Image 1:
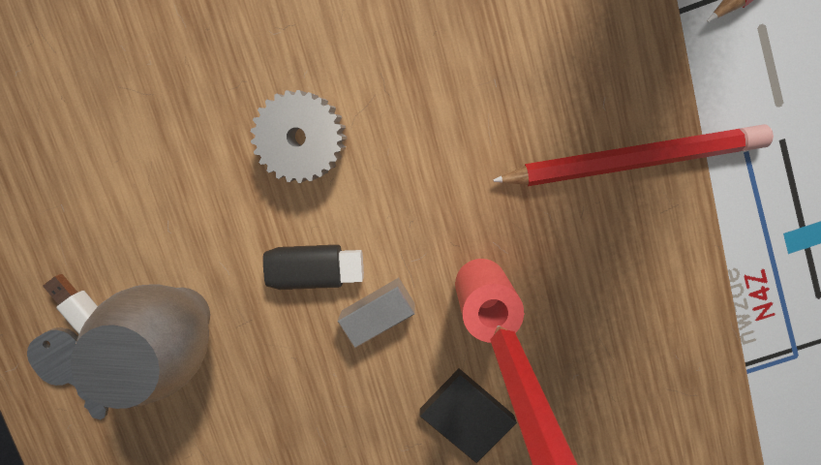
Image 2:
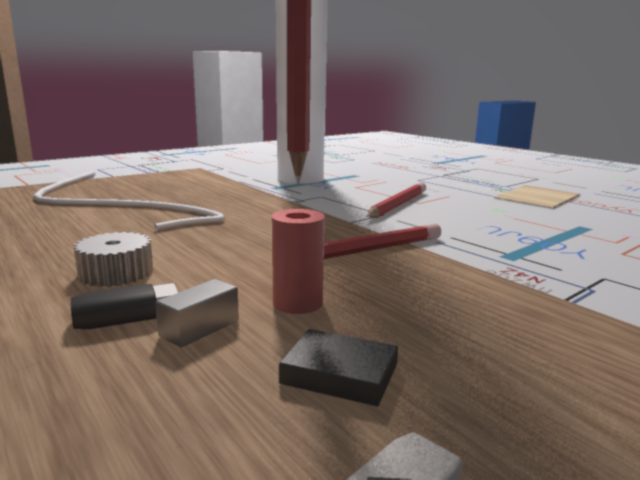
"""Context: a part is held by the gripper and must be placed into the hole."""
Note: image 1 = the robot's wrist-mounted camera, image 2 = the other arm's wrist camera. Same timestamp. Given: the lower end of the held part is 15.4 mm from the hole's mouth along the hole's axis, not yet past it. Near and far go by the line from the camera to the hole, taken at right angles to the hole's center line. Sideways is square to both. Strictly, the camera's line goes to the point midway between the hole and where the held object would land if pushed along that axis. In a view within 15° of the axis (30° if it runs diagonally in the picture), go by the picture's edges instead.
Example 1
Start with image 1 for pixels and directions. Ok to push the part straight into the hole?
Yes. It's lined up and straight, so slide it straight in.
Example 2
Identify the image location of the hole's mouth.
[493, 313]
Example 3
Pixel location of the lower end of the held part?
[498, 326]
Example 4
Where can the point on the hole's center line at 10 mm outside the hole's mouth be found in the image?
[496, 321]
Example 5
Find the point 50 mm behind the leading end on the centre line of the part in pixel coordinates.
[522, 386]
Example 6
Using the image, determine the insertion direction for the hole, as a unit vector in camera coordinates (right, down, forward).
[0.01, -0.18, 0.98]
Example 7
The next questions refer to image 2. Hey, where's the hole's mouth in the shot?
[298, 215]
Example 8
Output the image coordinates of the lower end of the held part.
[298, 183]
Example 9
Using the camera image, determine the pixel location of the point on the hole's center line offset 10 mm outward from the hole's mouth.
[298, 195]
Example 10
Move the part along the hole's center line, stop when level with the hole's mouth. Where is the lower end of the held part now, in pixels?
[297, 215]
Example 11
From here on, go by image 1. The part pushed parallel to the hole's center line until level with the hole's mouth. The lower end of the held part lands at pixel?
[492, 313]
